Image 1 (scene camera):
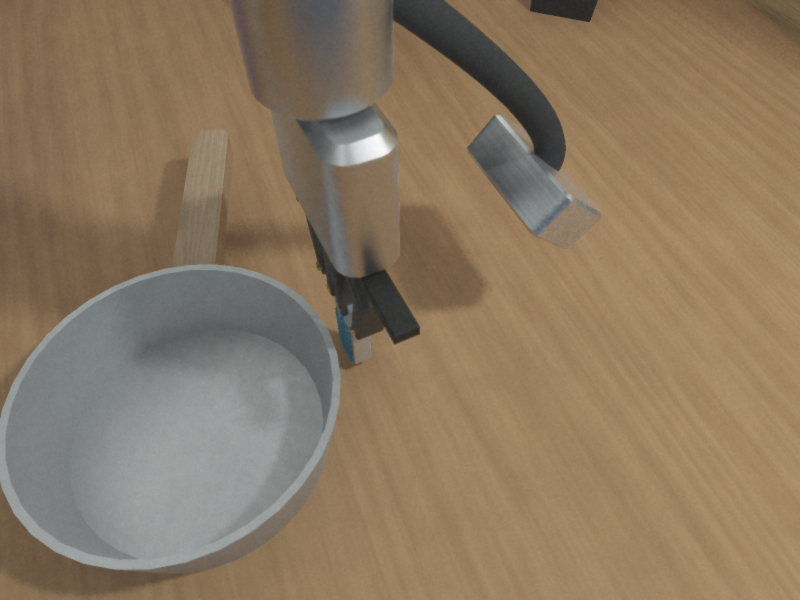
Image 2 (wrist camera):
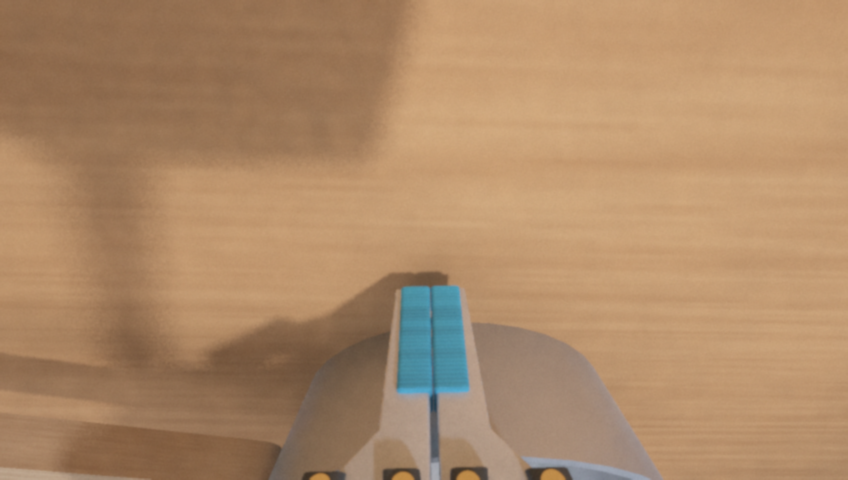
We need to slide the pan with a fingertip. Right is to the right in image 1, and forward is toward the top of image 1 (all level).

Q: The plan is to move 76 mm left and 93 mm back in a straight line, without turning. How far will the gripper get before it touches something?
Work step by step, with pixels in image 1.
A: Path of the gripper's tip: (356, 346) to (175, 527)
Height above the table: 9 mm to 9 mm
After 12 mm, a finger hits the pan at (320, 322).
Answer: About 12 mm
